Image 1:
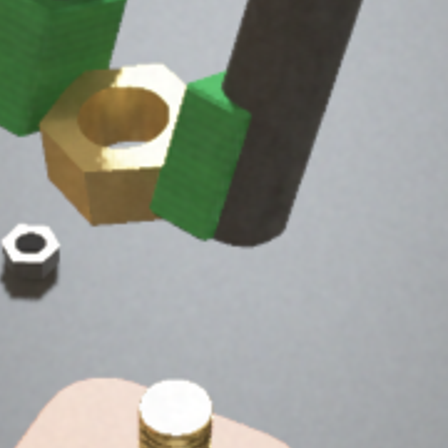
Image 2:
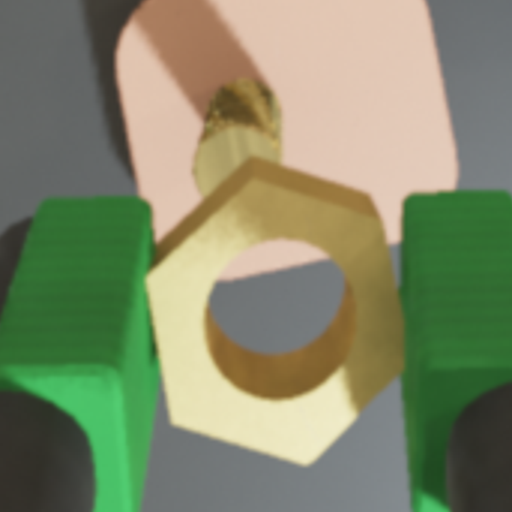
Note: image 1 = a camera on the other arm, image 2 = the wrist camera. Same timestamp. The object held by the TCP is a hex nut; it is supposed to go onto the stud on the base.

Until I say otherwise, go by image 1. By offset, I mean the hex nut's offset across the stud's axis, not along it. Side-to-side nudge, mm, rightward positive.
6.9 mm
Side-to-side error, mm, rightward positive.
-6.9 mm
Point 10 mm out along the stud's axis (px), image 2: (234, 194)
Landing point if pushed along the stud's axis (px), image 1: (131, 408)
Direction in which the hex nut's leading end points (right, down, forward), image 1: [0.03, 0.64, 0.77]
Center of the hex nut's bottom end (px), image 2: (275, 281)
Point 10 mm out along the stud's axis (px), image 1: (176, 364)
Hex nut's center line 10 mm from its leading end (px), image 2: (280, 319)
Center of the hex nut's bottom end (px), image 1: (130, 172)
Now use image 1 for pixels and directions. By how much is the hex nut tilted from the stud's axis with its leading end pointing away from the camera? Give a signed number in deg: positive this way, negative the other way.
+2
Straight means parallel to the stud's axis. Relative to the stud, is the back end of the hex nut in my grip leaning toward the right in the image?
No
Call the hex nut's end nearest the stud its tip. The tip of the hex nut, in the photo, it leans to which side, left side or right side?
right
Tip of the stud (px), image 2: (237, 170)
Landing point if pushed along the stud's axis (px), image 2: (277, 134)
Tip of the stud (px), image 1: (175, 406)
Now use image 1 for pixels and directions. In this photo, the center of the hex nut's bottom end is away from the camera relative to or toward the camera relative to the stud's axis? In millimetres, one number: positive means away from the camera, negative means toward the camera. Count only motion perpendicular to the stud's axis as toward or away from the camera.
-0.4
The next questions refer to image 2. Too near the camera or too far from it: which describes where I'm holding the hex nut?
Too near the camera.
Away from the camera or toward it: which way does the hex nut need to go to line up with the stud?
away
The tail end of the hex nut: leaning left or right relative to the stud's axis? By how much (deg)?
Right, 2°
